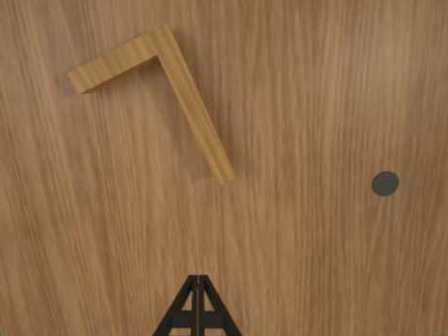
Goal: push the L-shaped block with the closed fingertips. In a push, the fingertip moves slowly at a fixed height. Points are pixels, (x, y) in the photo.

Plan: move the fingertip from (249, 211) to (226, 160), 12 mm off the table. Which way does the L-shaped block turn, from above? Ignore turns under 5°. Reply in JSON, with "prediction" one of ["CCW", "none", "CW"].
{"prediction": "none"}
